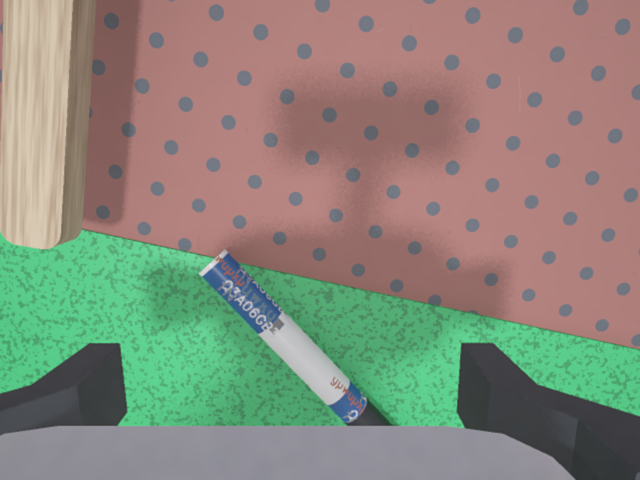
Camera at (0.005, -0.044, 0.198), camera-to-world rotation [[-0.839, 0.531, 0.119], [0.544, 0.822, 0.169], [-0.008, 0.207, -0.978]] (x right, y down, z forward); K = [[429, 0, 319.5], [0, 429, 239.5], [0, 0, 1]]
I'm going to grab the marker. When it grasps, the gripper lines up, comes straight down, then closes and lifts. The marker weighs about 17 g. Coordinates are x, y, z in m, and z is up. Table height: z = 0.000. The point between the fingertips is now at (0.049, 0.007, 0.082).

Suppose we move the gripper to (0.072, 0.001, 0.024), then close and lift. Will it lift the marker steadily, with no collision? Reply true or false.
false

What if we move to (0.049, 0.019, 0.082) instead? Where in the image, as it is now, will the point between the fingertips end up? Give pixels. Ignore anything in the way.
(312, 409)

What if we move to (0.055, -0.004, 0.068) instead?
(259, 338)
